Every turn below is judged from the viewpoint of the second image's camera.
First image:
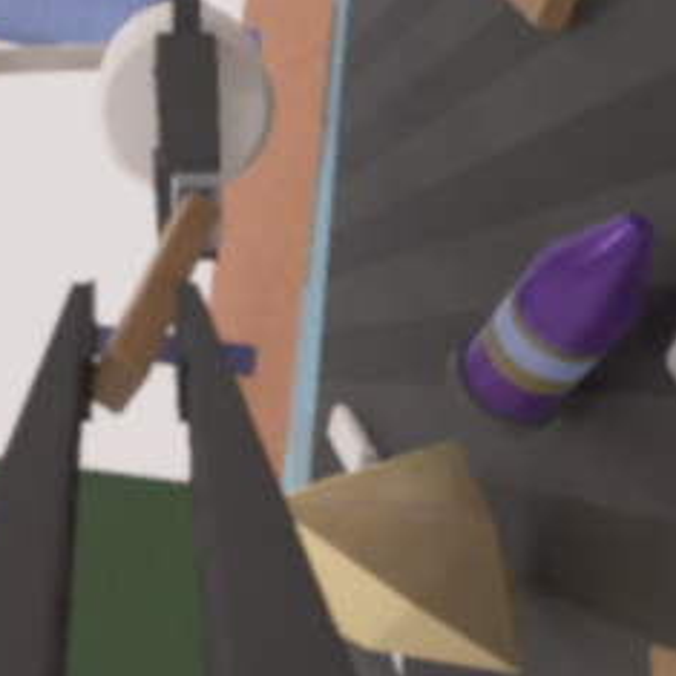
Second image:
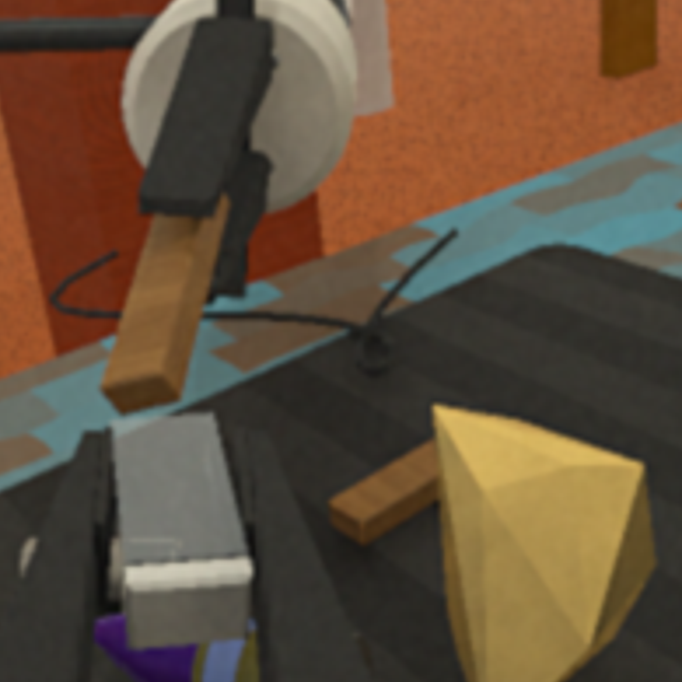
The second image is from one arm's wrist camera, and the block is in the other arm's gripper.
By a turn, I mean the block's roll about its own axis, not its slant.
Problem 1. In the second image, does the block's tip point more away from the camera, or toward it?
Toward
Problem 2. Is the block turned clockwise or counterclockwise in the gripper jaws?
Counterclockwise
